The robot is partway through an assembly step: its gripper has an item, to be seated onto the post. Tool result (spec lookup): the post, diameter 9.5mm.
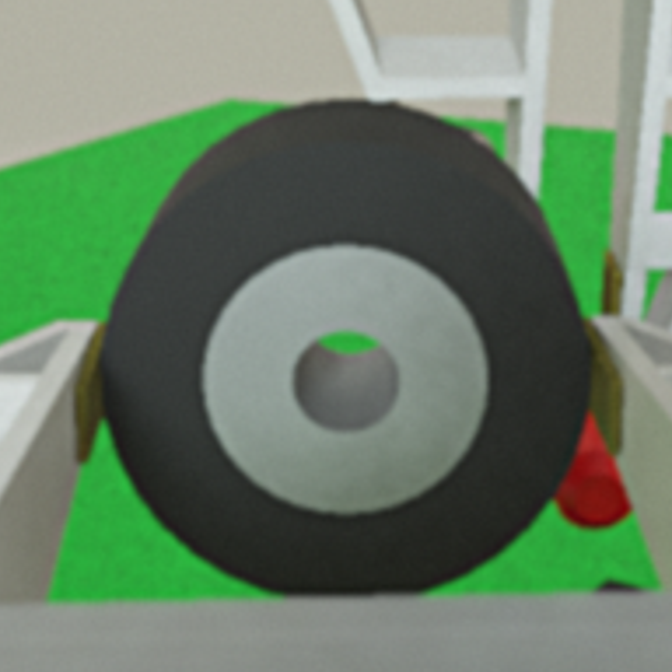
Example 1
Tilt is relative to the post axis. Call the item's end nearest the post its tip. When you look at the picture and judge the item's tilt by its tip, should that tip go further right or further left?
The tip should go further left.
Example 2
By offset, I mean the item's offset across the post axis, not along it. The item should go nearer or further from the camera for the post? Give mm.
Further, 28.5 mm.
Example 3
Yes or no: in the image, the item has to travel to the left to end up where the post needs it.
No
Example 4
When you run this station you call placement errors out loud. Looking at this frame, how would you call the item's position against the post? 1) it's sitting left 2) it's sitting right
1
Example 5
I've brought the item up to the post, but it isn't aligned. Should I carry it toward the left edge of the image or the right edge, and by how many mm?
The right edge, 19.7 mm
